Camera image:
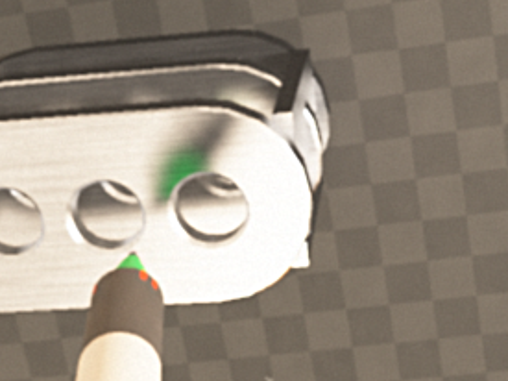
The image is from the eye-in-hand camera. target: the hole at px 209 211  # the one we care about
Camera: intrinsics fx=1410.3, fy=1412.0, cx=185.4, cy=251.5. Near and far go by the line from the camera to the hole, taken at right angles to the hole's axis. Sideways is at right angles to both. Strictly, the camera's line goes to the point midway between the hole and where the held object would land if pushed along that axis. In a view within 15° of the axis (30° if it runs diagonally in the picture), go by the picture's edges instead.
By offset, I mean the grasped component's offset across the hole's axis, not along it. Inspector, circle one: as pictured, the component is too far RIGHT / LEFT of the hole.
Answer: Left
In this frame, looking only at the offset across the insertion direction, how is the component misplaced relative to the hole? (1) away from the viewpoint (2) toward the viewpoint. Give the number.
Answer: 1
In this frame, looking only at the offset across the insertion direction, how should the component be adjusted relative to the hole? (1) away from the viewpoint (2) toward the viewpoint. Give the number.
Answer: 2
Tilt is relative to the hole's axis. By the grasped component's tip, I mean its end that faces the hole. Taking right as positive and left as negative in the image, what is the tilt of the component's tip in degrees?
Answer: -7°
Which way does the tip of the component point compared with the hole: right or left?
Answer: Left
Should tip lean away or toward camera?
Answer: toward
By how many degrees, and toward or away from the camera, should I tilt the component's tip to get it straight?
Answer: 4 degrees, toward the camera.
